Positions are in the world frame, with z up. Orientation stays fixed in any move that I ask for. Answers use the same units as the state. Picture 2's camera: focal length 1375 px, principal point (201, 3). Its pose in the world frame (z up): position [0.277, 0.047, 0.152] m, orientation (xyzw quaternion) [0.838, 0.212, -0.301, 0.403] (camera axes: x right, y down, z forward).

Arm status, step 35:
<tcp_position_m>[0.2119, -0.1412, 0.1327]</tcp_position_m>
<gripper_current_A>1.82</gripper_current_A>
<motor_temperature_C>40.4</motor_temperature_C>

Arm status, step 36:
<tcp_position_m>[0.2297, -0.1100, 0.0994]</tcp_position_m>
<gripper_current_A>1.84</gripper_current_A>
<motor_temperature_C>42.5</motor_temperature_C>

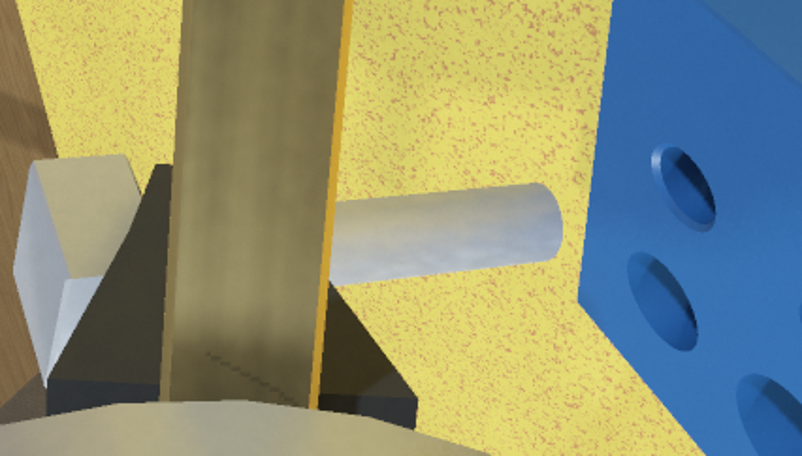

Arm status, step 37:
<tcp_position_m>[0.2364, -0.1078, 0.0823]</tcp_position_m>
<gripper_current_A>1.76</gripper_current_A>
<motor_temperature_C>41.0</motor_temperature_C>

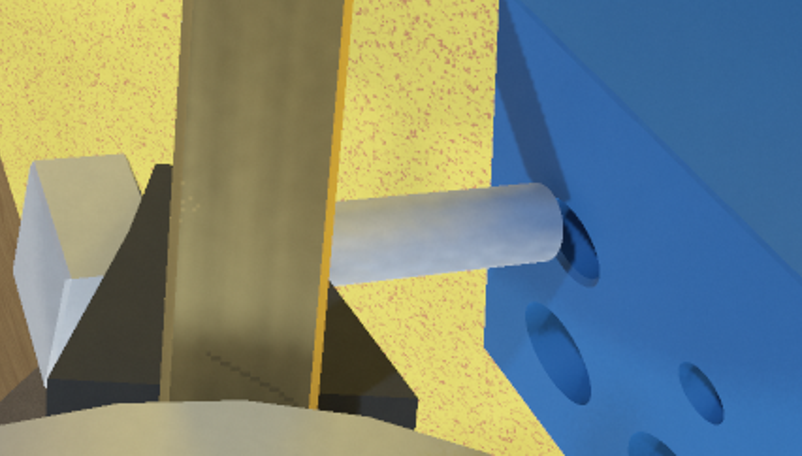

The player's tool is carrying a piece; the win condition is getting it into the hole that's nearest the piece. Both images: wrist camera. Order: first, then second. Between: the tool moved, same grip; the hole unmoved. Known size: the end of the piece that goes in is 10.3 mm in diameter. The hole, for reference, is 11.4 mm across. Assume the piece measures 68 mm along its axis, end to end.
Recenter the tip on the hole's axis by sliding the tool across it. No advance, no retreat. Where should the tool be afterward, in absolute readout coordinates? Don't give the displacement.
[0.2397, -0.1100, 0.0833]

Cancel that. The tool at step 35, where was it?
[0.2119, -0.1412, 0.1327]

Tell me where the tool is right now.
[0.2364, -0.1078, 0.0823]
